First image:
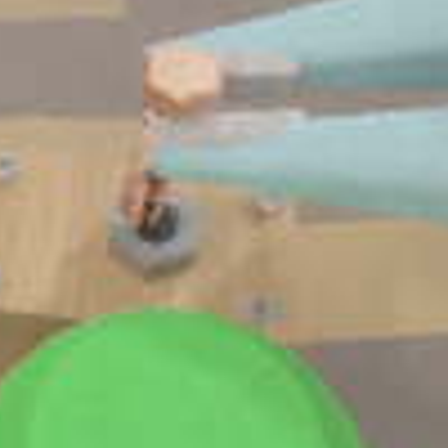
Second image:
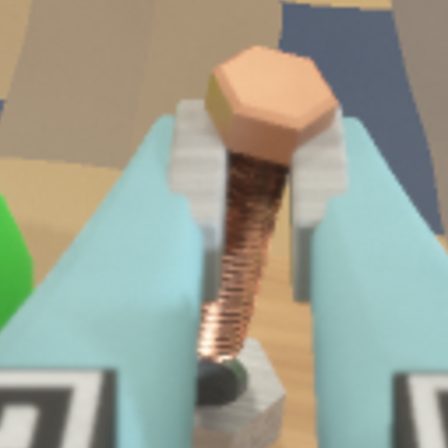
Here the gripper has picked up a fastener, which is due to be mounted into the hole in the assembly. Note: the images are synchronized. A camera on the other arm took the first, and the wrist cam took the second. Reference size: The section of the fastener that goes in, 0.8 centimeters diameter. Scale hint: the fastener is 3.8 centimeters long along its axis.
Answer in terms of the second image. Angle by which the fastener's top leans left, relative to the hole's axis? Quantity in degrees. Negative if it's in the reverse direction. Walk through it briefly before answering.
Bottom at [213, 336]
30 mm back along its center line: [262, 138]
If it were straight, that would be at [237, 111]
The difference has a component of 26.7 px right
At about 8.8 px/mm, that's 26.7 / 8.8 = 3.0 mm
Its top leans asin(3.0 / 30) = 6° that way, so its bottom points left
Final answer: -6

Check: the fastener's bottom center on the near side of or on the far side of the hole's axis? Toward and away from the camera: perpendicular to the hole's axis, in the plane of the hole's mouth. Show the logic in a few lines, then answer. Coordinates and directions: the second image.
The second image: bottom at [213, 336], hole at [206, 376]
The first image: bottom at [138, 211], hole at [154, 222]
Let g be the gap along the axis, d the offset away from the second image's camera, and s the offset to the right in the second image
s ≈ 0.3 mm
In the second image it looks 4.4 mm out along the axis: 0.78 g + 0.63 d = 4.4
In the first image it looks -3.2 mm across the axis (right is positive): -0.99 d - 0.16 s = -3.2
Solving: g = 3.1 mm, d = 3.2 mm
Final answer: Far side

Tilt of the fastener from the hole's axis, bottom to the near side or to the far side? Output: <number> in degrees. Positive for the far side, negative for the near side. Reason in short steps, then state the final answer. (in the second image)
If it were straight, the fastener would be seen about 53° from end-on
It's seen about 45° from end-on
Its top leans 53 - 45 = 8° to the near side, so its bottom points to the far side
Final answer: 8

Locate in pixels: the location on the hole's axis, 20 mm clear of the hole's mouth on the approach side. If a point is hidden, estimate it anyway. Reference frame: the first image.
[162, 159]

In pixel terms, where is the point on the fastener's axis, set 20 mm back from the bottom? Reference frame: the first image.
[161, 139]

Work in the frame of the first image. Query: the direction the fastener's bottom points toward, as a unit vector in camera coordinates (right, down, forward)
[-0.14, 0.66, 0.74]

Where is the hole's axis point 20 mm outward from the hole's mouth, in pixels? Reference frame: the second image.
[222, 228]

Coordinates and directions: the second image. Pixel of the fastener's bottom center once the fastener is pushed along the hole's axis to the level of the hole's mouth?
[210, 359]

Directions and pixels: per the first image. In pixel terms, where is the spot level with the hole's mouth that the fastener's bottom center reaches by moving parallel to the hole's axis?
[137, 220]
